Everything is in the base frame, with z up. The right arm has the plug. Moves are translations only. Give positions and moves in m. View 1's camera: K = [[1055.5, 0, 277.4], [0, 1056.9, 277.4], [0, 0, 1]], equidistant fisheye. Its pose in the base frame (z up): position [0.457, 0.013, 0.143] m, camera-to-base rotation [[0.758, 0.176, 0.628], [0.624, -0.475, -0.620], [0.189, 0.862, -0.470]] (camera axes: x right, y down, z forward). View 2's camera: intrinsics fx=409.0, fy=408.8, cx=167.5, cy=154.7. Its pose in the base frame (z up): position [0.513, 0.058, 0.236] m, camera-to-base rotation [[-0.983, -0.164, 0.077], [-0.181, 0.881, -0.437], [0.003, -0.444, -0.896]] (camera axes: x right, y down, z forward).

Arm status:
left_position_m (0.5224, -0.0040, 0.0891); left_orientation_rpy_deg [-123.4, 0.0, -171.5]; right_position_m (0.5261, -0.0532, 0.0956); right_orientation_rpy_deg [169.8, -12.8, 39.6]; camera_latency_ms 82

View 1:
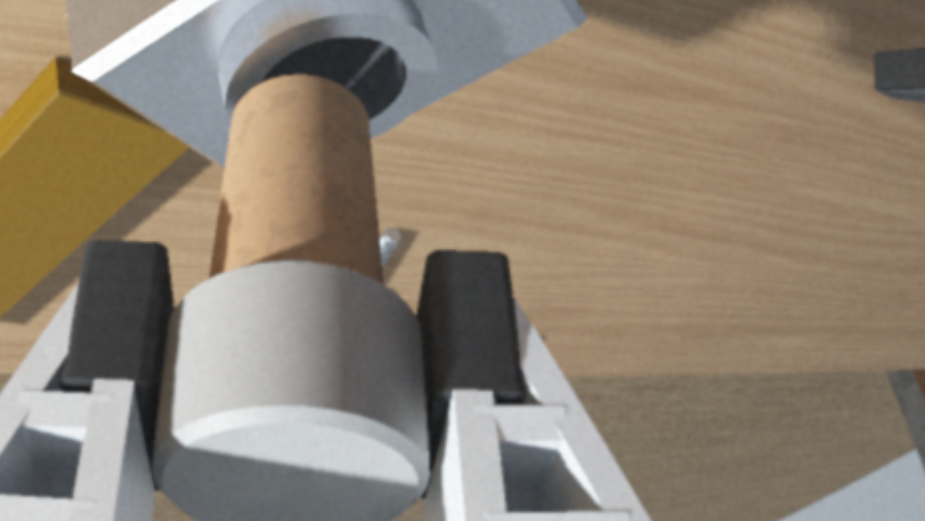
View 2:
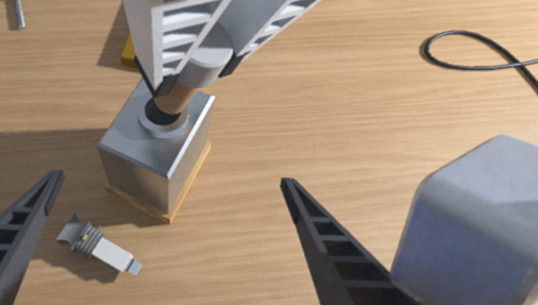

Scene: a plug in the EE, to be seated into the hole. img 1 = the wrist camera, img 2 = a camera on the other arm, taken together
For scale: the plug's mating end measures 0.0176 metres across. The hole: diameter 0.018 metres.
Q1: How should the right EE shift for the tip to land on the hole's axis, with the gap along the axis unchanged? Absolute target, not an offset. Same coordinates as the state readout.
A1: (0.5289, -0.0493, 0.0956)
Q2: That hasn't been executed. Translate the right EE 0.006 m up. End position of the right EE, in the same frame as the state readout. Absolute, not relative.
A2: (0.5261, -0.0532, 0.1016)
